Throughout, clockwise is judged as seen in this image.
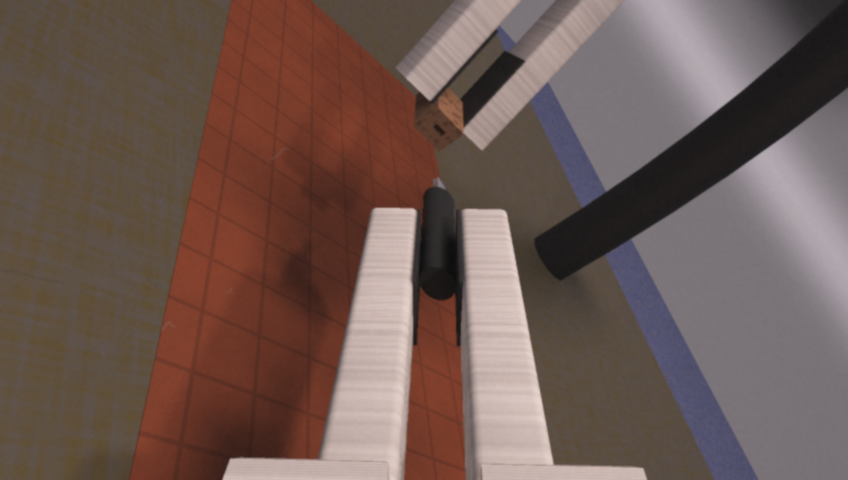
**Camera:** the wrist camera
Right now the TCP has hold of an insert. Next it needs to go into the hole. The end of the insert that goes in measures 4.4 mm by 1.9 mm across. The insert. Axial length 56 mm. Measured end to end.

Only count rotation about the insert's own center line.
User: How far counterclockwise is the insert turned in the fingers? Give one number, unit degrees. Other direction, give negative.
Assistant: 31.3

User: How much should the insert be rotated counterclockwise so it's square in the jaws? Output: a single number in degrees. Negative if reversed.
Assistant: -31.3

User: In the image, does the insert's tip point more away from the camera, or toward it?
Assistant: away
